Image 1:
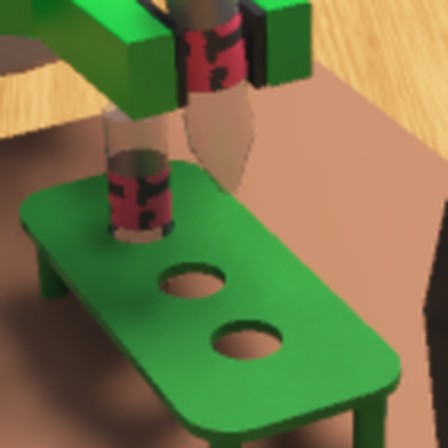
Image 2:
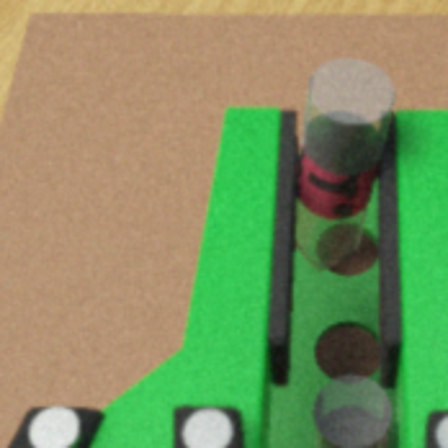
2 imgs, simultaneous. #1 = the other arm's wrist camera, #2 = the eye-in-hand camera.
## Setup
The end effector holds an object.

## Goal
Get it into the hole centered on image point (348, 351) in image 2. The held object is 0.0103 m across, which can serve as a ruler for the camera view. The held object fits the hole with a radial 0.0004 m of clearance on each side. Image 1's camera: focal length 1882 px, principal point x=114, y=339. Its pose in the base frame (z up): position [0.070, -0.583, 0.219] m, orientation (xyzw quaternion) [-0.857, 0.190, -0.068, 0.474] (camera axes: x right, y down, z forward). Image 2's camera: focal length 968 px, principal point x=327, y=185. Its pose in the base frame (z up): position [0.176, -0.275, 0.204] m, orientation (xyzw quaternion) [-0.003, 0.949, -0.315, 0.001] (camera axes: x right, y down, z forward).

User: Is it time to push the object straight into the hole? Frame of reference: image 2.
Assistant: Not yet. Tilt the object's top 6 degrees left, pivoting on its tip. Shift the object 4.6 mm right and 5.5 mm towards the camera. Then slide it straight in.
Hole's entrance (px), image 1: x=191, y=280
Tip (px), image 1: x=228, y=191
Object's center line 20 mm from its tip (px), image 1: x=211, y=74
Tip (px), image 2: x=319, y=264
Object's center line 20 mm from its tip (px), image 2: x=334, y=187
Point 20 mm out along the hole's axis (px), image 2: x=350, y=287
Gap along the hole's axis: 17.4 mm
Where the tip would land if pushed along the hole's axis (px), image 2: x=320, y=320
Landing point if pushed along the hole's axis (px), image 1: x=232, y=288

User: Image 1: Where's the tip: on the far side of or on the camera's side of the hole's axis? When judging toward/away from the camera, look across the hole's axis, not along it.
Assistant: Camera's side

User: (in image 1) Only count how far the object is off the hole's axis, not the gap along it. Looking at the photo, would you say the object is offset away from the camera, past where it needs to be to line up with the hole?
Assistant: No

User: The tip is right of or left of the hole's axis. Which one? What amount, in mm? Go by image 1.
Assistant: 6.5 mm right
